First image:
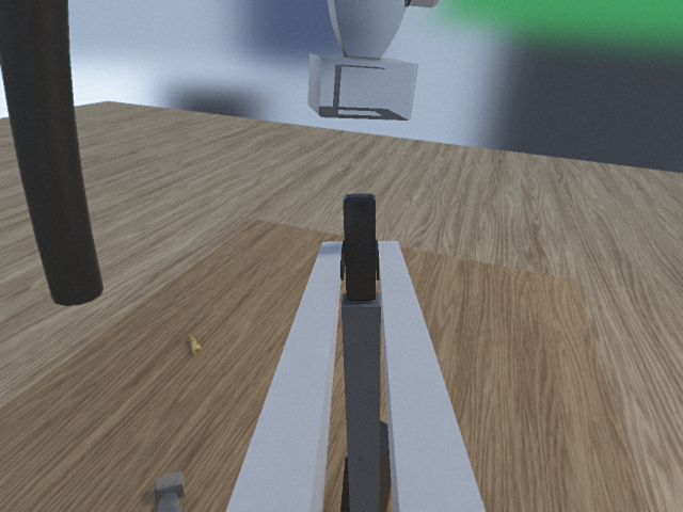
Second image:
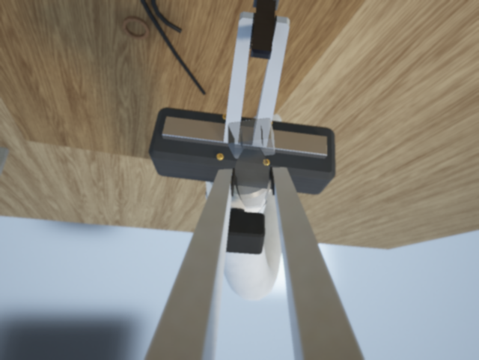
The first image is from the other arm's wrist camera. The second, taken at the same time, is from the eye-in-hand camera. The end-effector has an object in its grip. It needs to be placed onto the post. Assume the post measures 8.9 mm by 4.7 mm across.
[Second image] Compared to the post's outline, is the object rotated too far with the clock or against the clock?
against
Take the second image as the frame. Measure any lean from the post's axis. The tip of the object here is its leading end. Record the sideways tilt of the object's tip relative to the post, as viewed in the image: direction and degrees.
Left, 6.4°
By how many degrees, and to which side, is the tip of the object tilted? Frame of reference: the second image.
6.4° to the left
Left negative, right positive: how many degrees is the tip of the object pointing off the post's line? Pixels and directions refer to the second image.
-6.4°
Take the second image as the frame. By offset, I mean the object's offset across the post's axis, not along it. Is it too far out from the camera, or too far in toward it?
Too far out from the camera, 19 mm.
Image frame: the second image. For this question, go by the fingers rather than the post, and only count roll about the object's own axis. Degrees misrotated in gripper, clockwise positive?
-8.9°
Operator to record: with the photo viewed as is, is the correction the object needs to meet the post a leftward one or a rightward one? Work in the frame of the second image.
Rightward
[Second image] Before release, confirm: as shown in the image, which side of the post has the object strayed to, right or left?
Left
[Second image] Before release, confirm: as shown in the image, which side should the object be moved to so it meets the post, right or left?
Right
